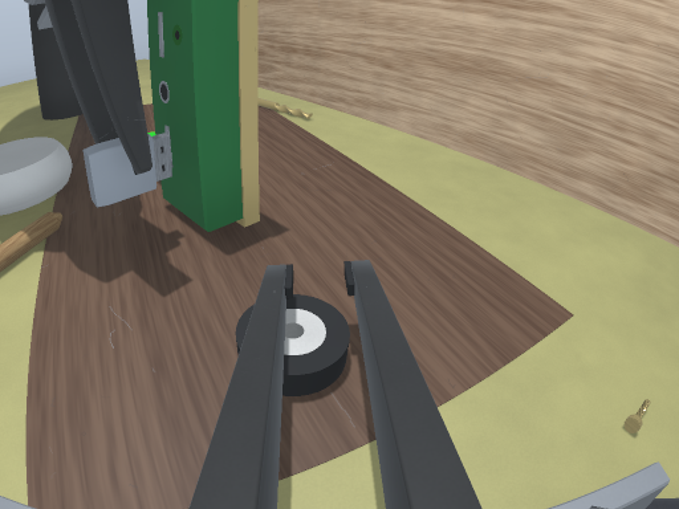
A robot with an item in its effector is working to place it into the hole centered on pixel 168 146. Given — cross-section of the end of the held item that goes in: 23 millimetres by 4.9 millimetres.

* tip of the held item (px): (169, 154)
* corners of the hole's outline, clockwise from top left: (164, 124), (169, 126), (173, 167), (168, 165)
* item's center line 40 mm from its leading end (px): (95, 177)
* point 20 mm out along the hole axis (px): (135, 155)
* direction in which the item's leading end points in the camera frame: [0.71, -0.31, 0.63]
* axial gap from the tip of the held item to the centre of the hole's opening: 6.5 mm
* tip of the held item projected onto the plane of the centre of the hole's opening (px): (180, 151)
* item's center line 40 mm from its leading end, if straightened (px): (95, 176)

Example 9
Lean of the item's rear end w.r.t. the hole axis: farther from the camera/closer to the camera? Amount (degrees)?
closer, 1 degree

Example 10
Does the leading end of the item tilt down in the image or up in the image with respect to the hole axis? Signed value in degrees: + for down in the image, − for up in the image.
0

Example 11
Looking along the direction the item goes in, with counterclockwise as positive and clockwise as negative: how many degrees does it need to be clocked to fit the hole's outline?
6°

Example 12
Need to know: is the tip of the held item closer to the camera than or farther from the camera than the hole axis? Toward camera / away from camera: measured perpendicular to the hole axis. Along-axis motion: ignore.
closer

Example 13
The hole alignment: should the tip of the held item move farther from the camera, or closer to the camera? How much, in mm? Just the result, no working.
farther, 12.9 mm

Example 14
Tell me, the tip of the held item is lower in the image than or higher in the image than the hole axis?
lower

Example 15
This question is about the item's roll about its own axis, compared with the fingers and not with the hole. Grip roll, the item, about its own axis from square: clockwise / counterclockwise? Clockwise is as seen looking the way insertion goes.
clockwise

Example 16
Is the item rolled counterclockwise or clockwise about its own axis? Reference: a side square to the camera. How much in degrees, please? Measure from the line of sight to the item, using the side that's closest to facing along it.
clockwise, 28 degrees
